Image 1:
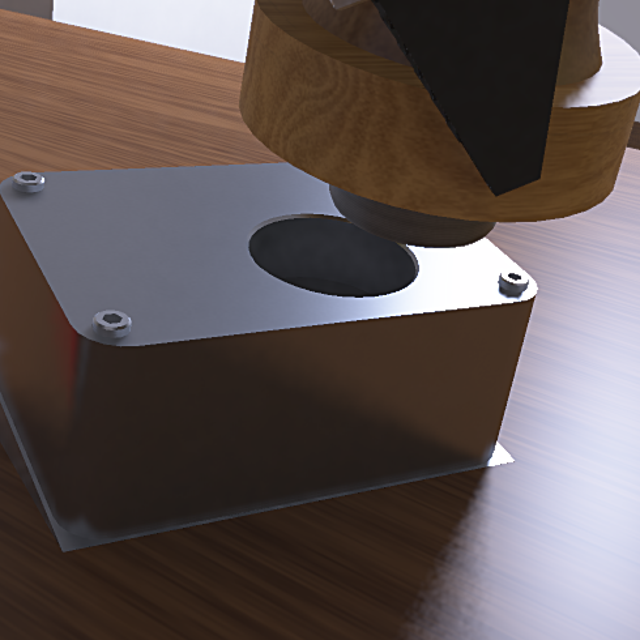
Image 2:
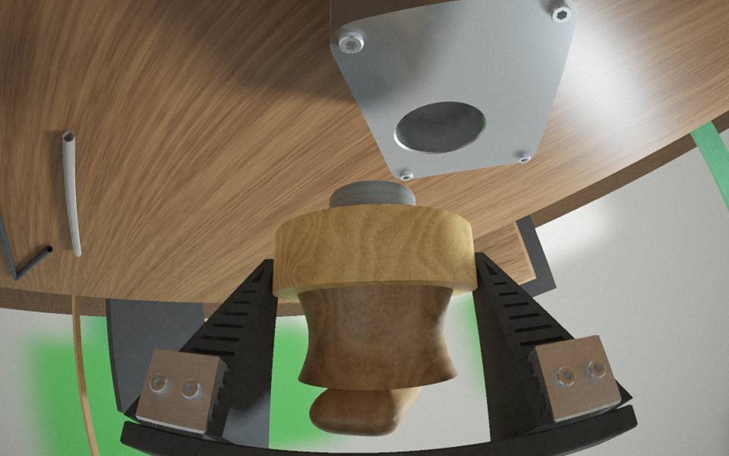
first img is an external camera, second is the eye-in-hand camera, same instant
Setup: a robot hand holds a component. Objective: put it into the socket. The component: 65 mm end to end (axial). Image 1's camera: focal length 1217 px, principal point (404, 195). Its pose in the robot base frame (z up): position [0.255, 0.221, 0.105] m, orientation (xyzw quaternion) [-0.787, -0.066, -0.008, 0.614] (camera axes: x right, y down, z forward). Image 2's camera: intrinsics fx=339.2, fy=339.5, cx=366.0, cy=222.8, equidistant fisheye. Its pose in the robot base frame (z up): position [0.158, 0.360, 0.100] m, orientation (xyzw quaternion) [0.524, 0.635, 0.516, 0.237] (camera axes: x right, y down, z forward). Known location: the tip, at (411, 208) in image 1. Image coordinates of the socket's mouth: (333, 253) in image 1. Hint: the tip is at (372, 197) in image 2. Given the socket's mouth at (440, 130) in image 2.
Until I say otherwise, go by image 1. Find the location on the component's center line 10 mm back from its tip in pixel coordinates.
(424, 150)
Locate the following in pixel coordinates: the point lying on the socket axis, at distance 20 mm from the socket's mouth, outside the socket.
(352, 151)
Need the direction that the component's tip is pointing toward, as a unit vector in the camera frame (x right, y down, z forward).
[-0.20, 0.88, 0.42]
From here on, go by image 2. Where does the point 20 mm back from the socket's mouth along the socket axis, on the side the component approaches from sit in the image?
(450, 184)
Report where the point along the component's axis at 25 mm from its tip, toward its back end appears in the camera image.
(374, 278)
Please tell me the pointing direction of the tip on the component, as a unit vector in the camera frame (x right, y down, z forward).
[-0.03, -0.95, 0.32]
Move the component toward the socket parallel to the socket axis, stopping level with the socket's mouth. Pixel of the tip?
(367, 139)
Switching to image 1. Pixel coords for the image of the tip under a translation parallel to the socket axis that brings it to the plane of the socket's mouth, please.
(386, 325)
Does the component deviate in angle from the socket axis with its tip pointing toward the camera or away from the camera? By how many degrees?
2° away
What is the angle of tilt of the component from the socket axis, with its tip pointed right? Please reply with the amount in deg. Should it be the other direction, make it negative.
-1
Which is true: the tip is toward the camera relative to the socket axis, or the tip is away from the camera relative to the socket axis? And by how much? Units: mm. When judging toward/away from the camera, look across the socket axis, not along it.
22 mm toward
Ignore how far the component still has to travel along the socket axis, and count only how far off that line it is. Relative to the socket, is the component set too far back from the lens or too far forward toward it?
Too far forward toward the lens, 22 mm.
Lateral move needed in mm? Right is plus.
-11 mm
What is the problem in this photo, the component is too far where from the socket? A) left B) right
B
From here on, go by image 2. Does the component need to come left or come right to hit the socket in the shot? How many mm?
Right, 25 mm
